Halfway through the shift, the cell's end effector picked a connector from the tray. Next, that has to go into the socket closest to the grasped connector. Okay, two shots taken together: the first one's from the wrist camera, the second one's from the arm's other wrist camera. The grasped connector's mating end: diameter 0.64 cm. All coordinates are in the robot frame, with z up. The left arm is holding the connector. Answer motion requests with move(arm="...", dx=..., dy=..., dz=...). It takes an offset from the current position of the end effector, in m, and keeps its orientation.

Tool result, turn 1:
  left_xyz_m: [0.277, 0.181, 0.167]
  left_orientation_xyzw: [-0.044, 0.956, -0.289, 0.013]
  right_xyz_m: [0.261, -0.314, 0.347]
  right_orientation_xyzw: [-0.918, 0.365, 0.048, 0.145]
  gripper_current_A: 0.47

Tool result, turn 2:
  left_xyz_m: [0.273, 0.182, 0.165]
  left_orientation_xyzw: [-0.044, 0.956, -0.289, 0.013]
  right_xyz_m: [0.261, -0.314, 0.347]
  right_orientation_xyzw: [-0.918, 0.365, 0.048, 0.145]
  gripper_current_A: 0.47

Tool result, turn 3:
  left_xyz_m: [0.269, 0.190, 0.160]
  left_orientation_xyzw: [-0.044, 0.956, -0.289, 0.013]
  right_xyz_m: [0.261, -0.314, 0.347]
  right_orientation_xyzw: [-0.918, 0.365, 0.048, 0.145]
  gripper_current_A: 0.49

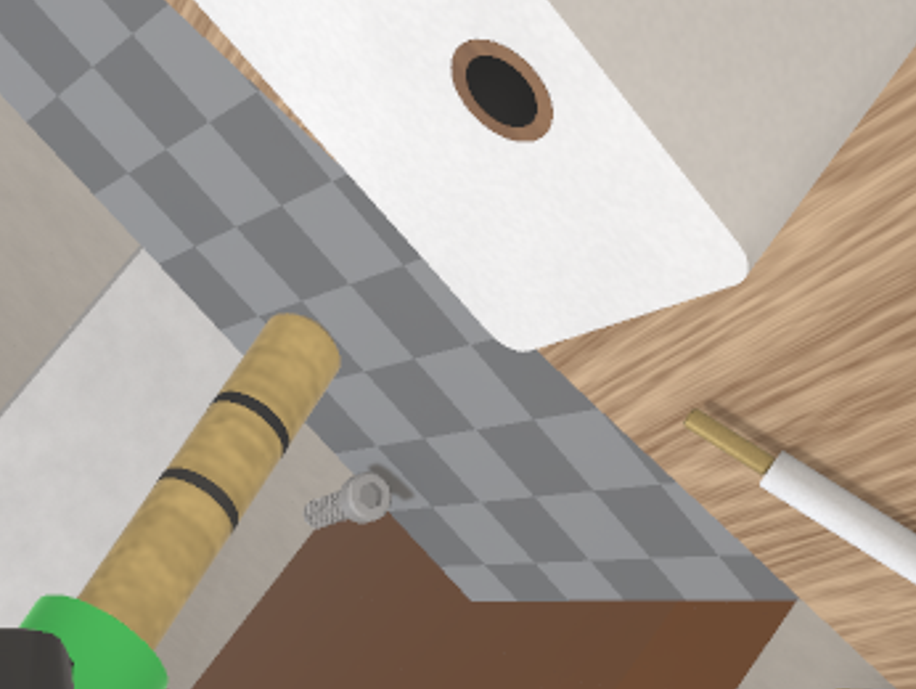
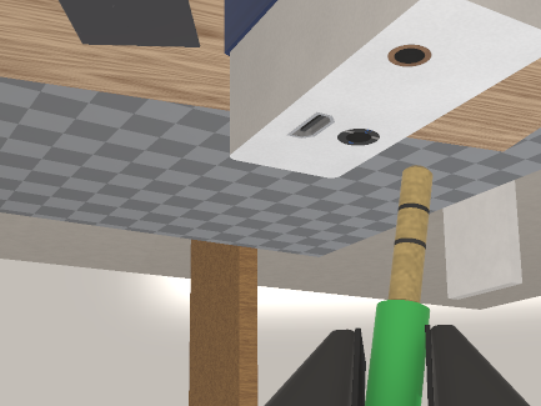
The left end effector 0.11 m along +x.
move(arm="left", dx=0.110, dy=0.000, dz=0.000)
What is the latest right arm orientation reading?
[-0.918, 0.365, 0.048, 0.145]
